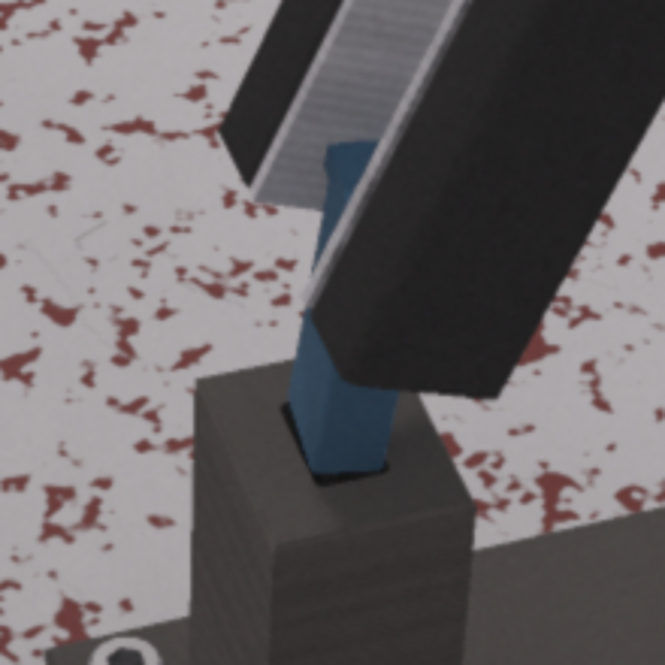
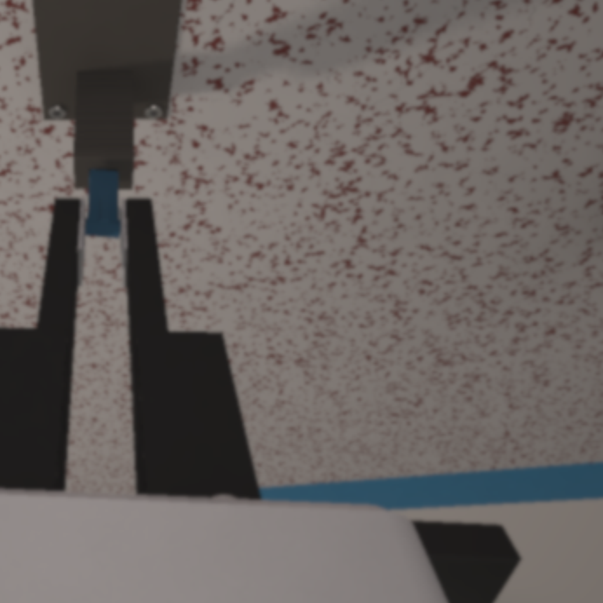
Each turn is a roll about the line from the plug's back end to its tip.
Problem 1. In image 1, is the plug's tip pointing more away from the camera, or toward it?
away
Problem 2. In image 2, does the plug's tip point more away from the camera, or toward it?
away
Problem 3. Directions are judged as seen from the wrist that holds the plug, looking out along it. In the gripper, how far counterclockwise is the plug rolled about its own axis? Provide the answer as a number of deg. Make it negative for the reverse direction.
-7
